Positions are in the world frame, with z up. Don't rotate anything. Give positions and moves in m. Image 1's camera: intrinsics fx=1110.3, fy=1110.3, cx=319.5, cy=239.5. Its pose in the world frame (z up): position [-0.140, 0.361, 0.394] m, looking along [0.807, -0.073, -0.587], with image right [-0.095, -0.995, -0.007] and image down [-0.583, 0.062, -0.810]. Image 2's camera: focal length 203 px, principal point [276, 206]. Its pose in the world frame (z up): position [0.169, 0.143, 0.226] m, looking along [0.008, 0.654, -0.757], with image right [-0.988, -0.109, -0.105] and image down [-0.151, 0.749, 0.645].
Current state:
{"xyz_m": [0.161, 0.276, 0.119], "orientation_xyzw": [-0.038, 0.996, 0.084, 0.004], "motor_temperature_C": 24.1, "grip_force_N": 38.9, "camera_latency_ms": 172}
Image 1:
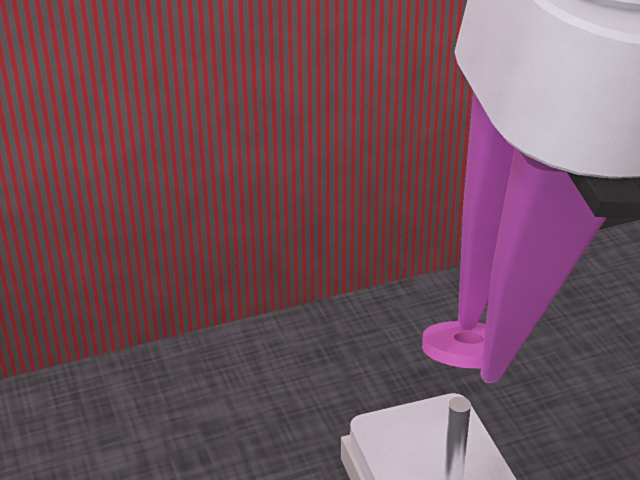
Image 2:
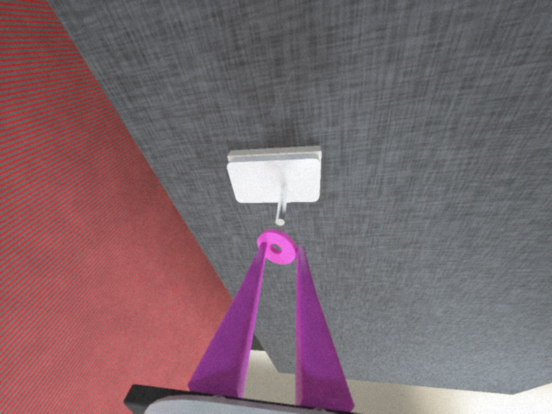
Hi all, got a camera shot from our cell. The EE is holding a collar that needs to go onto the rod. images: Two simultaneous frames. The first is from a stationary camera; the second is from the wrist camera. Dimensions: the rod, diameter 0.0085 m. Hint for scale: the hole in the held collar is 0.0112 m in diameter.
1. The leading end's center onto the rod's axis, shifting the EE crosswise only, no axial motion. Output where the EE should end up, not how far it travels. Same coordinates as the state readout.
[0.162, 0.277, 0.119]
